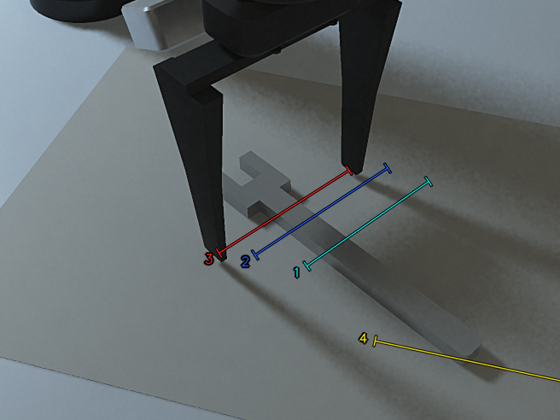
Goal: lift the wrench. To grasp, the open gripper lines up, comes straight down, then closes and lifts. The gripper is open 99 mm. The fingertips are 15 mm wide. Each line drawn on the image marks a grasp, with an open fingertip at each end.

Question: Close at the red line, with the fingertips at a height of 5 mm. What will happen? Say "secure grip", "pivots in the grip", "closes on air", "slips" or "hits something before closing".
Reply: secure grip
